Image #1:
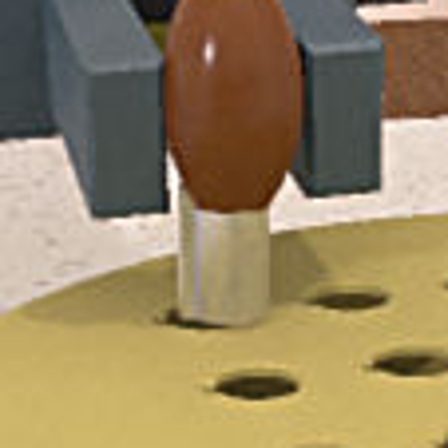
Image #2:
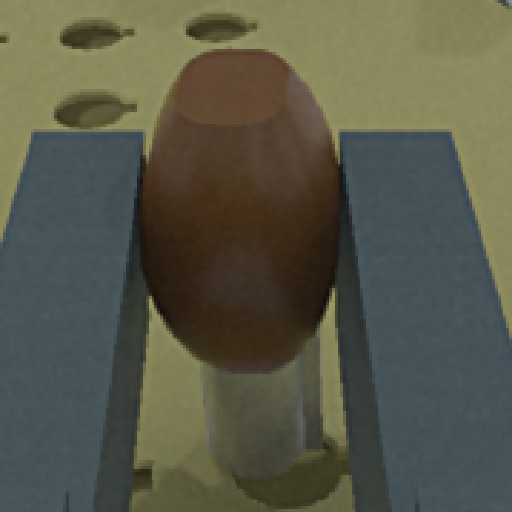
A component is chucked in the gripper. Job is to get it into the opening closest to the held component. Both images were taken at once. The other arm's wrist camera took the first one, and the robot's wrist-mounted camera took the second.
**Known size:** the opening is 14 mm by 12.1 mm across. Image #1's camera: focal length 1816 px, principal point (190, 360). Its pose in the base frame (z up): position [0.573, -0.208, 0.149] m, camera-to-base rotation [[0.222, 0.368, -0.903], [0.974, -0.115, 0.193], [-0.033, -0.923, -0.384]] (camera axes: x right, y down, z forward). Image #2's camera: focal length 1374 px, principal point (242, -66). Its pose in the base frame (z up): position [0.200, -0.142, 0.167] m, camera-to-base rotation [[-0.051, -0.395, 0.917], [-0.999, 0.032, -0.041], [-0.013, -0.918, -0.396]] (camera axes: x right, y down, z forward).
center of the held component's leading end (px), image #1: (231, 315)
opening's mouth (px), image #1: (205, 314)
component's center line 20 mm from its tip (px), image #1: (230, 185)
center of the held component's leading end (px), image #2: (257, 438)
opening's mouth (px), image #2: (287, 464)
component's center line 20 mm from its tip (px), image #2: (248, 309)
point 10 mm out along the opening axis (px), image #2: (287, 395)
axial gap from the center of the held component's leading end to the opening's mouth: 0.7 mm
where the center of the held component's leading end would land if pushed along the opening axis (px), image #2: (257, 443)
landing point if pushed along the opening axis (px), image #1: (231, 319)

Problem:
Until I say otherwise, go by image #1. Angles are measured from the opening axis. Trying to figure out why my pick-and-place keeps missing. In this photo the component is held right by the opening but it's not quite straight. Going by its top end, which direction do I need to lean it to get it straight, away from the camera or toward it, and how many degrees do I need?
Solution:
Toward the camera, 5.8°

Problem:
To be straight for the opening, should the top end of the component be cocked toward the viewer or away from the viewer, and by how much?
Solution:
Toward the viewer, 5.8°

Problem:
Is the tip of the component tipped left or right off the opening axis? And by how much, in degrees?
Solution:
1.3° left

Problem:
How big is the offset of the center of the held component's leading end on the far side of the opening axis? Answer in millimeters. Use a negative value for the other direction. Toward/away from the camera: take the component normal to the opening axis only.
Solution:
-2.6

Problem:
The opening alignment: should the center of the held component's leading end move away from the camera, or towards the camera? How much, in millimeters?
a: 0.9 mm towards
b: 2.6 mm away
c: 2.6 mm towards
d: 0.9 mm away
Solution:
b

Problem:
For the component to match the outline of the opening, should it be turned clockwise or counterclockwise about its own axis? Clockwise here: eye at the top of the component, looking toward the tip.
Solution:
counterclockwise

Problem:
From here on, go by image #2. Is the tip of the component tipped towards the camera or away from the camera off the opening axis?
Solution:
away

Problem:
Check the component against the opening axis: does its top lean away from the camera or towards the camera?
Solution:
towards
